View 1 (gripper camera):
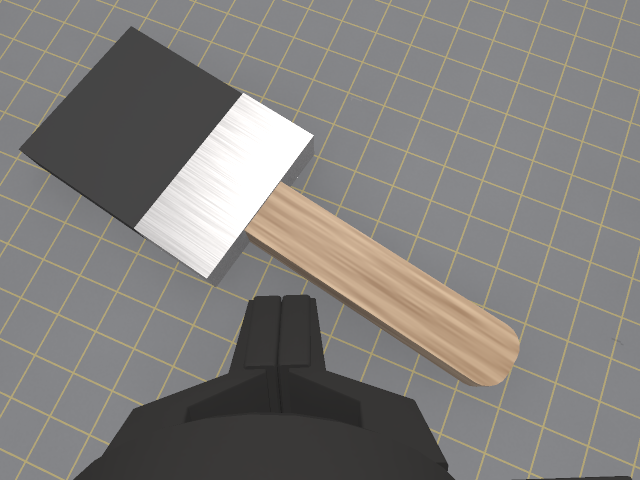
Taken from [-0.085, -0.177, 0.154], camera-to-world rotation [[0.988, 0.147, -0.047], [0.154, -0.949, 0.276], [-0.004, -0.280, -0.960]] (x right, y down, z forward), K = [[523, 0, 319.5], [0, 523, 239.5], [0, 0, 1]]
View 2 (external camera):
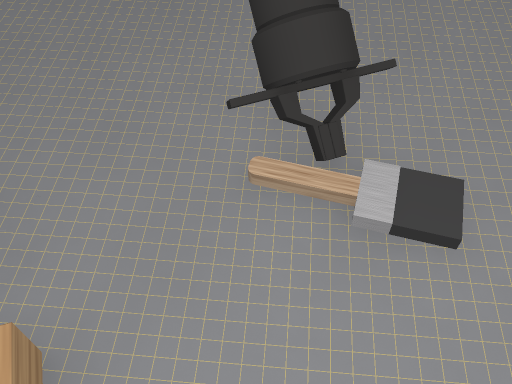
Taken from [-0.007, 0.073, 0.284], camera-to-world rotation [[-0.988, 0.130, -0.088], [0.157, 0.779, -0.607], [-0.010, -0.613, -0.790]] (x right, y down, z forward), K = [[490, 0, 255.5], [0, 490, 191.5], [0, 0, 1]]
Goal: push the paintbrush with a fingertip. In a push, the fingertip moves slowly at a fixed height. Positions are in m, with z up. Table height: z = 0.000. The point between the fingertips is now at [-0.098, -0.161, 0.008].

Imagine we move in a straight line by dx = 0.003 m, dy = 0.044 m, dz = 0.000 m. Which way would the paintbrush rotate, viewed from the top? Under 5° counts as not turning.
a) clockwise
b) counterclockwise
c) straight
b
